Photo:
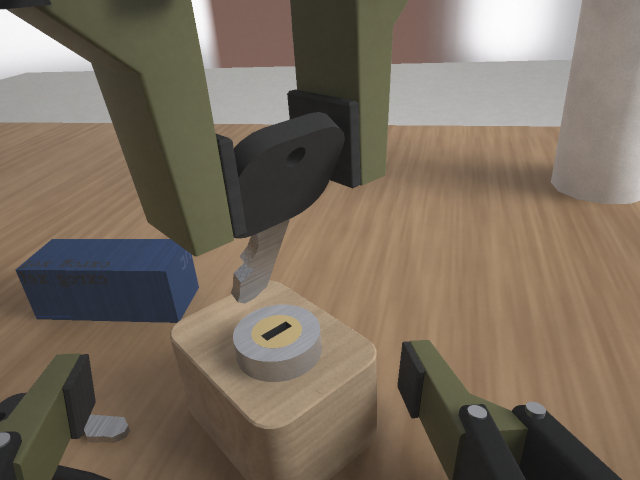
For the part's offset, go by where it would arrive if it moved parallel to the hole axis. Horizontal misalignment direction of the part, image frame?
left

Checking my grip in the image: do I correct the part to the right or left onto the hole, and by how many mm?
Right, 6 mm

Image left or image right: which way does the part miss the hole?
Image left

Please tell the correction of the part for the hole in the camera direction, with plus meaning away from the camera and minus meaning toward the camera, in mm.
+17 mm

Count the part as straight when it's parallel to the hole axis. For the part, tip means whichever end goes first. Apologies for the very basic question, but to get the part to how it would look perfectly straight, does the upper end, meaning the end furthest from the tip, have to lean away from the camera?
Yes

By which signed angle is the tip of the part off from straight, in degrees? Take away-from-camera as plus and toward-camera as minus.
+27°

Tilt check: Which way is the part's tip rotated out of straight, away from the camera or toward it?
The tip is rotated 27° away from the camera.

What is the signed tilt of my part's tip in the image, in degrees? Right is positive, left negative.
-14°

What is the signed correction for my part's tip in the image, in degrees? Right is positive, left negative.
14°
